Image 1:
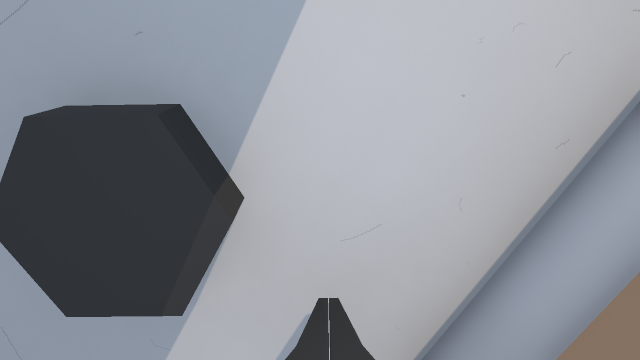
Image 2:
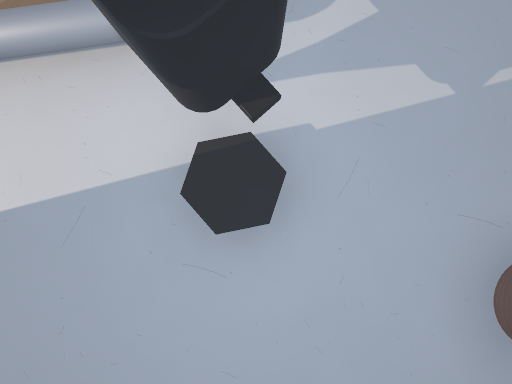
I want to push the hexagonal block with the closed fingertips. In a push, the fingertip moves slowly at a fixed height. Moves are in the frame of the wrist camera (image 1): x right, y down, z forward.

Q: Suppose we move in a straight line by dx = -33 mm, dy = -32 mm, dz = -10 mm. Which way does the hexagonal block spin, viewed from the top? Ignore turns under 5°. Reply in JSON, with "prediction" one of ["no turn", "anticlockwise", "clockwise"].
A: {"prediction": "anticlockwise"}

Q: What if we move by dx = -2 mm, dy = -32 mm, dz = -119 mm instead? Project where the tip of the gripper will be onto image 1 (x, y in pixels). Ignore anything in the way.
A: (342, 311)
